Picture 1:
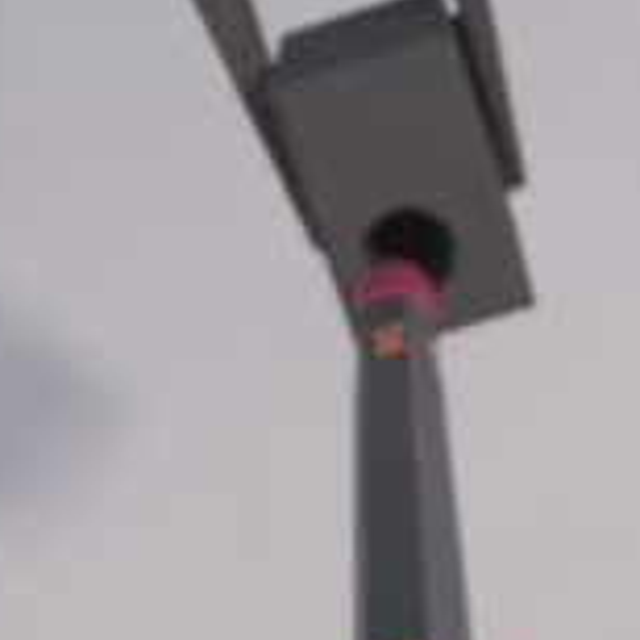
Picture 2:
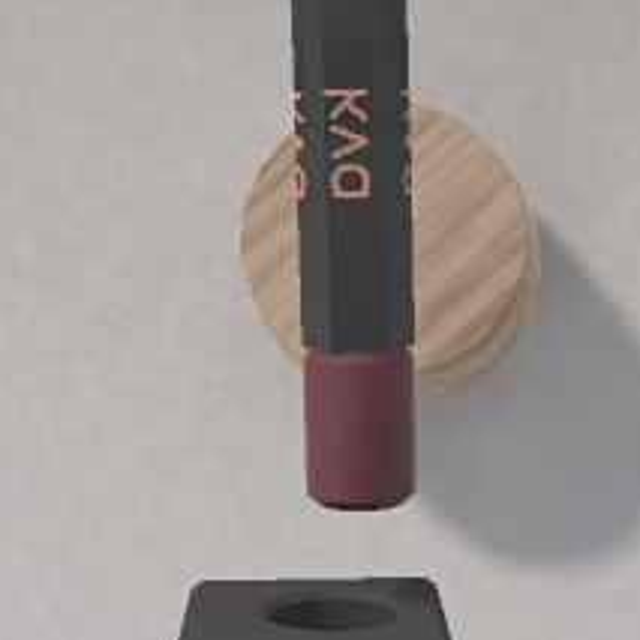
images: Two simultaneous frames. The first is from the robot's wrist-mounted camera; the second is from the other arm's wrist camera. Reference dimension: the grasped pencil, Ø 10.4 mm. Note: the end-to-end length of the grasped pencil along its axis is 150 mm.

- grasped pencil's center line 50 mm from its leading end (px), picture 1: (399, 421)
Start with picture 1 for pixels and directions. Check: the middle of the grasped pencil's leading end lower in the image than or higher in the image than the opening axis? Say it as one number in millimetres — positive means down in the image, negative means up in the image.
+3.1
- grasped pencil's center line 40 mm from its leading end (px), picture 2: (351, 77)
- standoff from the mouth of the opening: 10.0 mm
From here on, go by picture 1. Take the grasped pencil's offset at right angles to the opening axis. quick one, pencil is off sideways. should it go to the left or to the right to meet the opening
to the right
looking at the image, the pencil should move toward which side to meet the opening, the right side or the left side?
the right side
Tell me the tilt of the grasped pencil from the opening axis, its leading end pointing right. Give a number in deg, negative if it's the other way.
0
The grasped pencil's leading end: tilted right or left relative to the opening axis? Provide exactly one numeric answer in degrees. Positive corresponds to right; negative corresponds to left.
0
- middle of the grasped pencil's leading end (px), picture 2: (361, 501)
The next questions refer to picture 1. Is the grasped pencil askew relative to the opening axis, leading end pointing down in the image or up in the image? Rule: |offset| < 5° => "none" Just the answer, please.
none
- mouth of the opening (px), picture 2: (332, 609)
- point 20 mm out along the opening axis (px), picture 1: (410, 295)
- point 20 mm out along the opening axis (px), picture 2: (329, 402)
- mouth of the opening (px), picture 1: (408, 255)
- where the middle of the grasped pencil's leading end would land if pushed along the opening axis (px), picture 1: (392, 277)
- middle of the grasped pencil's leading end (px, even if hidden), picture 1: (393, 297)
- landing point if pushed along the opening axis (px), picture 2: (362, 602)
